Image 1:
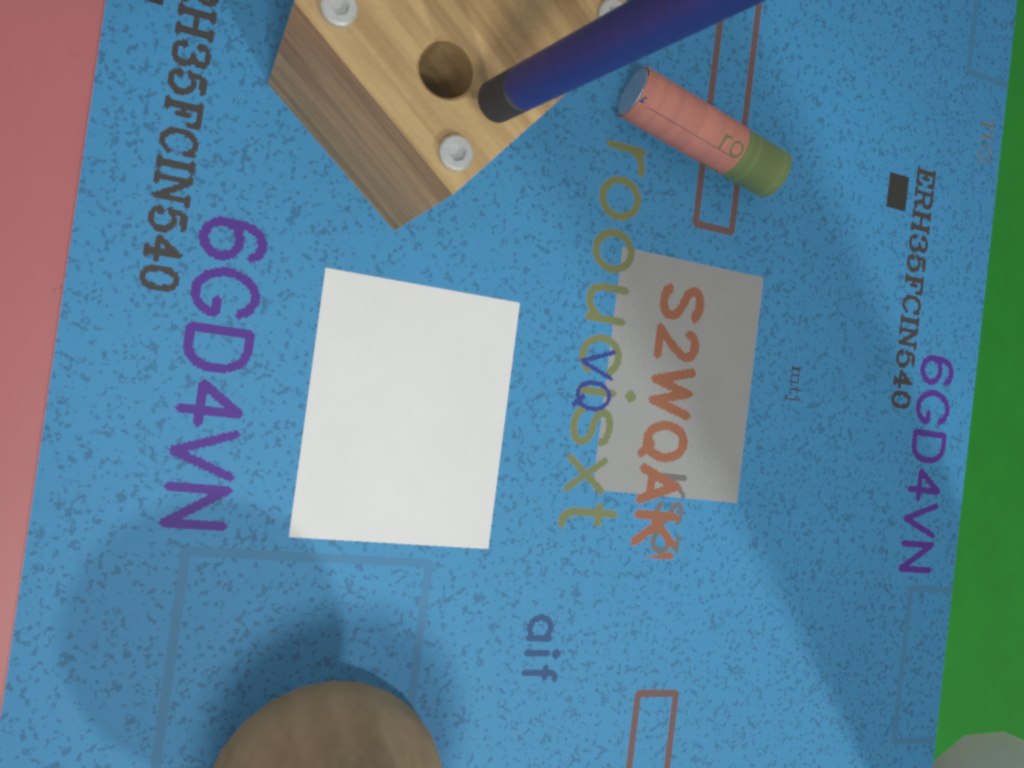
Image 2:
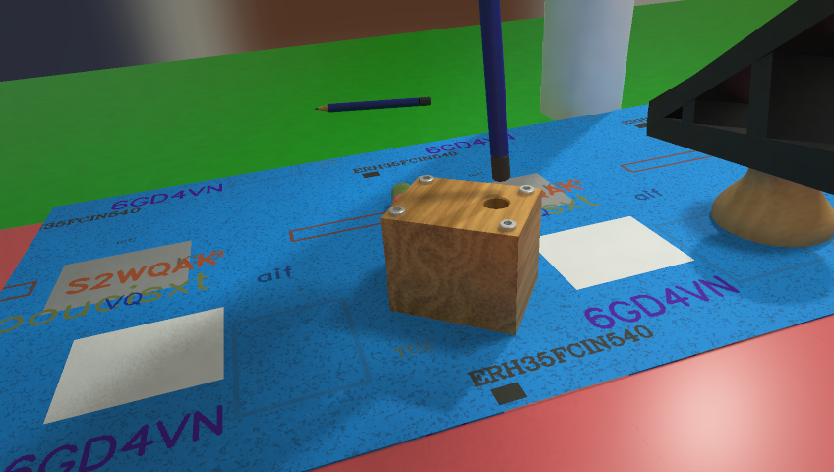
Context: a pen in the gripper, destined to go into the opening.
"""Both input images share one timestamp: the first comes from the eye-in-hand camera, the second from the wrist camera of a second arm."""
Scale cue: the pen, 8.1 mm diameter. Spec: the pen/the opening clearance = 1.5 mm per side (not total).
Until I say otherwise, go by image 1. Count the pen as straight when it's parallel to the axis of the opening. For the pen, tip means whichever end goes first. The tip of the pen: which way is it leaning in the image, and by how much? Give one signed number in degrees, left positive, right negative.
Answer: 9°

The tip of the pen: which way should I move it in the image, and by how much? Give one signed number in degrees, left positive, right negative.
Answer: -9°

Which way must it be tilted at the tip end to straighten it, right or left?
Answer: right

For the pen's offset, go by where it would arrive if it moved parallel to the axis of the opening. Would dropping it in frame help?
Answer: No

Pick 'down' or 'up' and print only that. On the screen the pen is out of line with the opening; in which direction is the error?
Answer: down

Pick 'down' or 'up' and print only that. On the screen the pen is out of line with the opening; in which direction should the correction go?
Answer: up

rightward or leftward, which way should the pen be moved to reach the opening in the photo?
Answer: leftward

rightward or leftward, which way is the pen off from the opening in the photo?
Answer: rightward

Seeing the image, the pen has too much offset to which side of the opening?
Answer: The right
